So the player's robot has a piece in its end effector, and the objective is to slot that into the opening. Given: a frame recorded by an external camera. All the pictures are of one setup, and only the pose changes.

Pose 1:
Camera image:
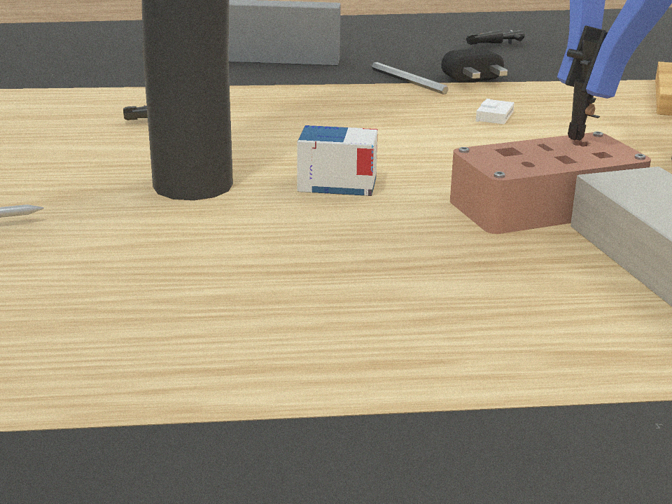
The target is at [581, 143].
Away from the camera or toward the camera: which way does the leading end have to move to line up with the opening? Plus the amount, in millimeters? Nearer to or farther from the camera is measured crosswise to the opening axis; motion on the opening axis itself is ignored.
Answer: Toward, 1.5 mm

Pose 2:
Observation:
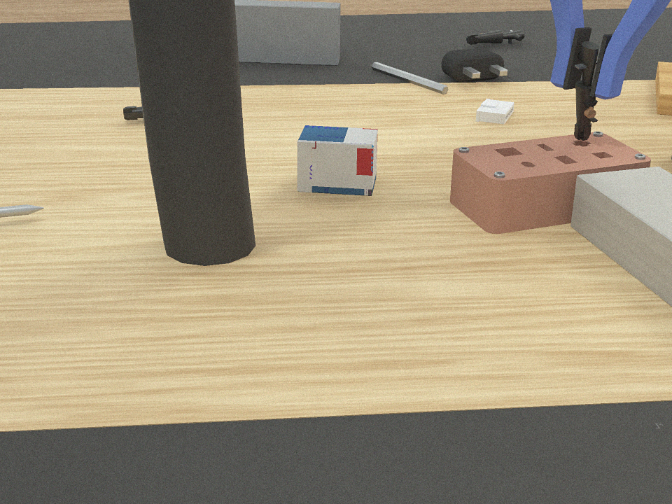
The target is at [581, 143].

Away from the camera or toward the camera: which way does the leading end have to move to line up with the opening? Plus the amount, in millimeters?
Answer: Toward, 2.9 mm

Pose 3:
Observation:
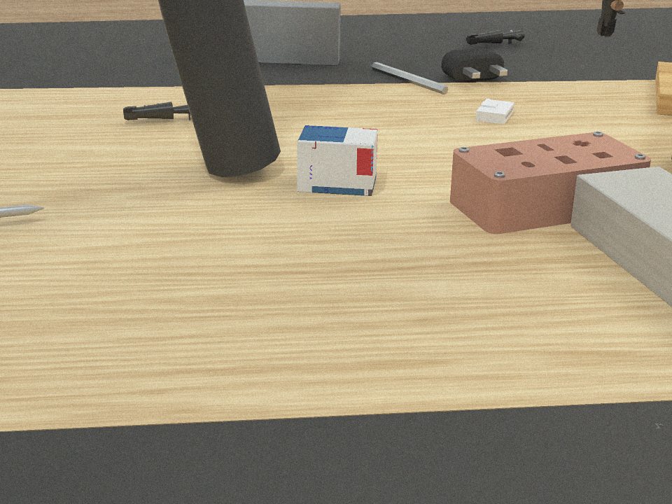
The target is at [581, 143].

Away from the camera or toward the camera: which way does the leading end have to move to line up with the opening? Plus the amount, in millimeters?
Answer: Away, 0.8 mm

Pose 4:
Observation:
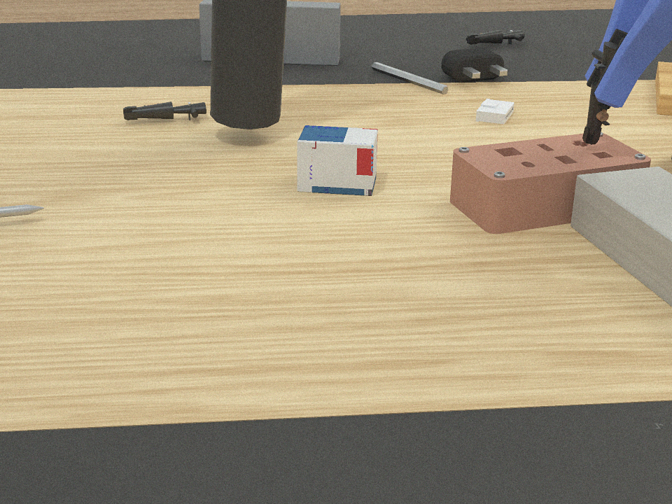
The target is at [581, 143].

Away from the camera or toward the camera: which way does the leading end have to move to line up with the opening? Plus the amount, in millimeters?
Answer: Away, 9.9 mm

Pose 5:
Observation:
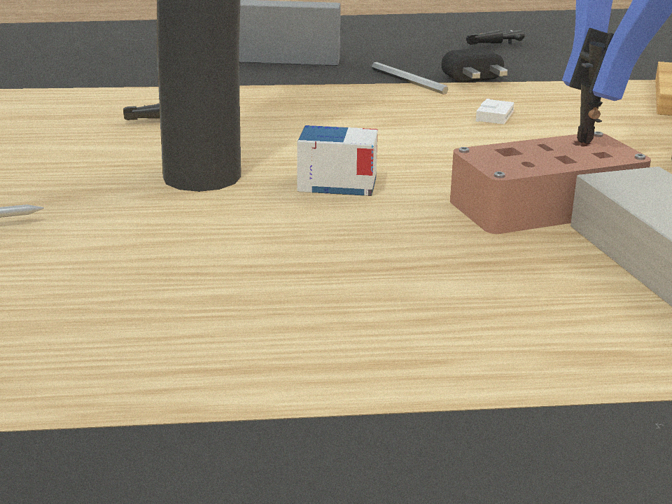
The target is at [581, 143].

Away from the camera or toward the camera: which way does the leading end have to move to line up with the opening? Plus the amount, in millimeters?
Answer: Toward, 1.2 mm

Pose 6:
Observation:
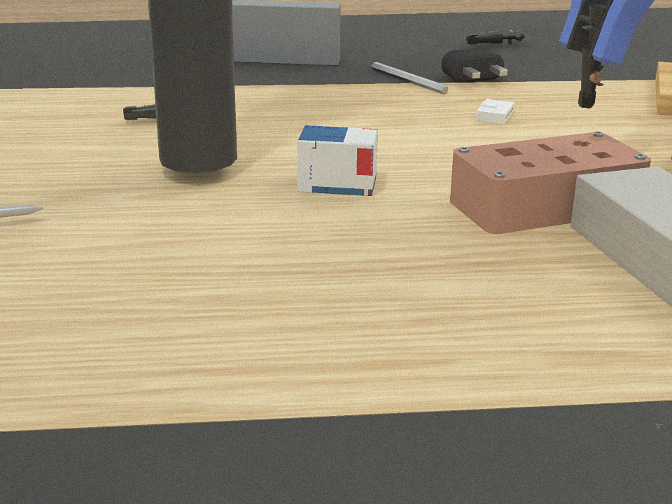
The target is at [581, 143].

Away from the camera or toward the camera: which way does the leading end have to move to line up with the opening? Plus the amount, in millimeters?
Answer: 0.0 mm

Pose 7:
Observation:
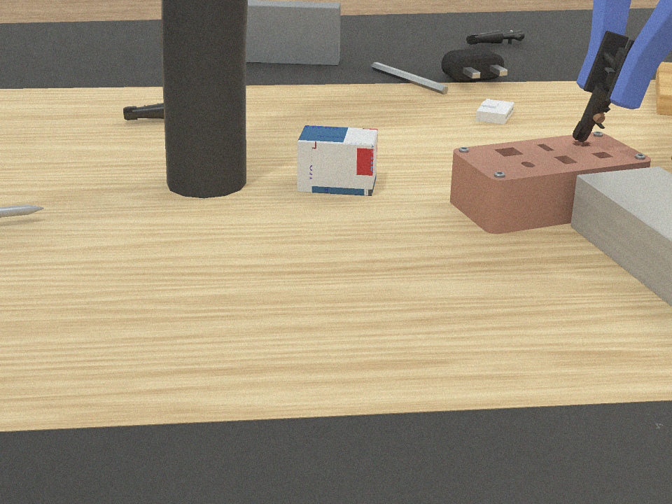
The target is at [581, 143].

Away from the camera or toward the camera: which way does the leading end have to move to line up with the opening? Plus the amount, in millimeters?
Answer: Away, 4.0 mm

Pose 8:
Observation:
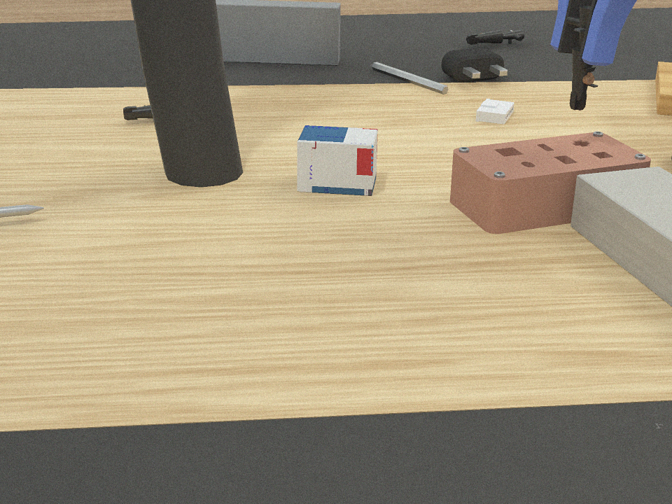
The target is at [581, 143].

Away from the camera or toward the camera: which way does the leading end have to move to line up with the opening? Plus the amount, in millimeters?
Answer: Away, 3.4 mm
